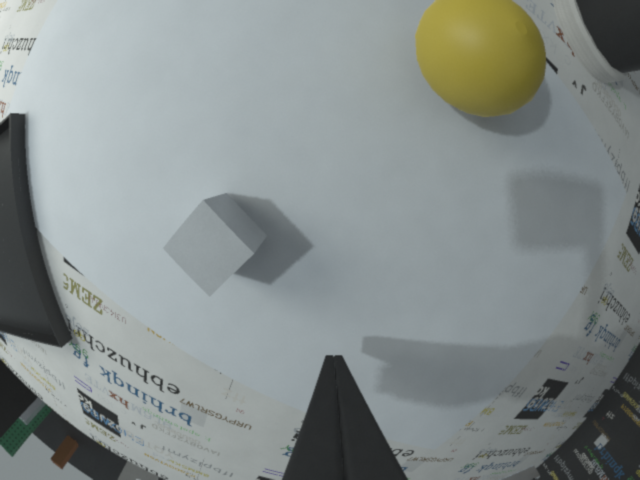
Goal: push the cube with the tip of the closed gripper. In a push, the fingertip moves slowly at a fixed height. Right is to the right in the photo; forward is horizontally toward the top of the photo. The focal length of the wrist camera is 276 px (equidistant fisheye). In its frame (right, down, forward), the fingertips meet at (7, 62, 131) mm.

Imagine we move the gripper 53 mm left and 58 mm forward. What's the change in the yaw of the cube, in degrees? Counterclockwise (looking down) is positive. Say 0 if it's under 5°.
0

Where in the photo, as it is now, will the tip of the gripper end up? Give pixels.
(214, 254)
